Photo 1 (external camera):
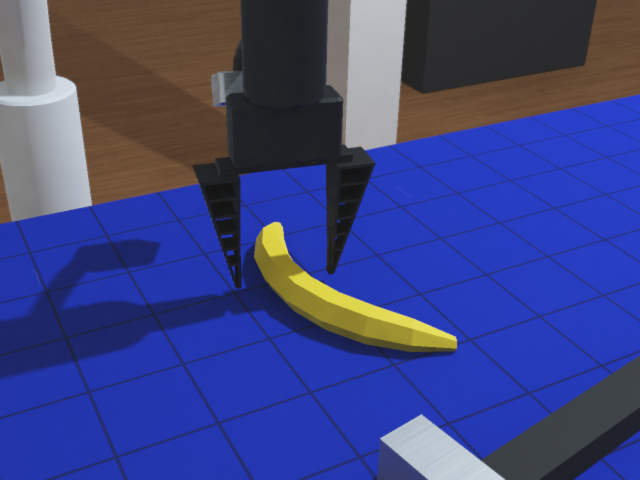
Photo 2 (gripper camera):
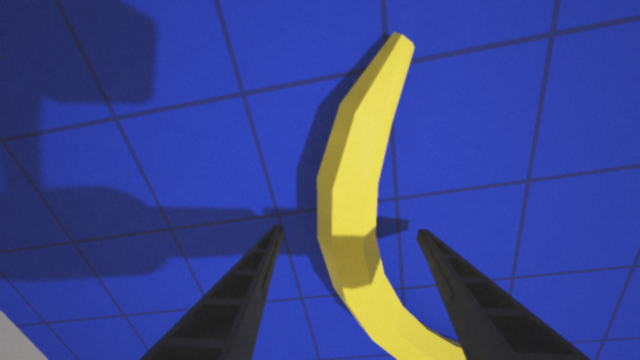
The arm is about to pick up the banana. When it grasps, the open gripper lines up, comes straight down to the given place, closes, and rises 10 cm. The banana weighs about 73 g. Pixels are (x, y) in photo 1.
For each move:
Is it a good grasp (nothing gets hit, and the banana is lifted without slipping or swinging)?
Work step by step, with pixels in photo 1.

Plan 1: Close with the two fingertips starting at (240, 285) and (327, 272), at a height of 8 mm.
Way in: clear.
The fingers overlap it by 15 mm from their tips.
Width at the pads: 27 mm
Once gripped, the pads press on it about 5° from head-on.
Weight: about 73 g
Center of mass: (316, 289), 29 mm horizontally from the middle of where it's gripped
The pads can hold that.
Answer: Yes.
